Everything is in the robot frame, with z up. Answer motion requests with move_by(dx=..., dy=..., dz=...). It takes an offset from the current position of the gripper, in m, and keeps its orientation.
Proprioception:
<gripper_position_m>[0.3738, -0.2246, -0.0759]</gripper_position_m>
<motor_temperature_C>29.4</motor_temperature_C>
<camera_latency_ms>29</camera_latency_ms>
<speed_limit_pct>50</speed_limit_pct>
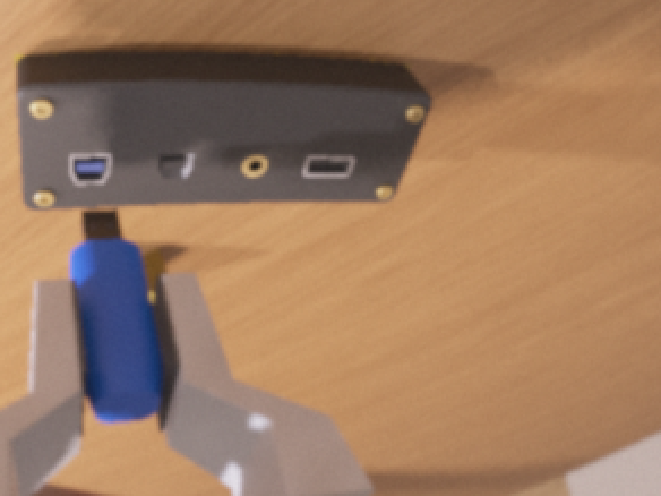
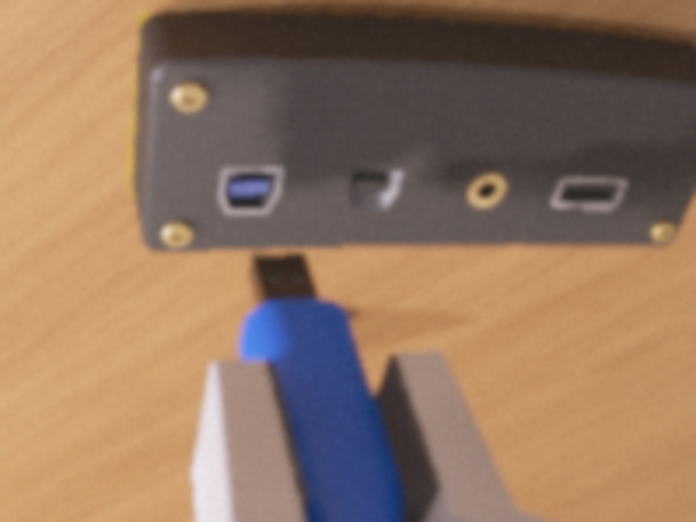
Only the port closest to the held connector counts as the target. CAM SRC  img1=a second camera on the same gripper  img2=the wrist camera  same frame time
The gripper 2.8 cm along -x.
move_by(dx=-0.0280, dy=0.0000, dz=0.0000)
